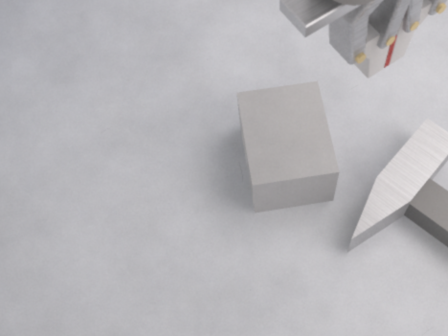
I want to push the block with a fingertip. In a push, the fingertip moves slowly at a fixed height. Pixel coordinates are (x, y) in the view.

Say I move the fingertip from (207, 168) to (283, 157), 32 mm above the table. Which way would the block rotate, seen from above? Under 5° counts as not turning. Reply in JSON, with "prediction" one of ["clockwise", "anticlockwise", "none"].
{"prediction": "anticlockwise"}

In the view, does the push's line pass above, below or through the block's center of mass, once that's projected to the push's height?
Below it

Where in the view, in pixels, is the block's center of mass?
(285, 147)

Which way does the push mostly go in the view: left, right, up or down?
right
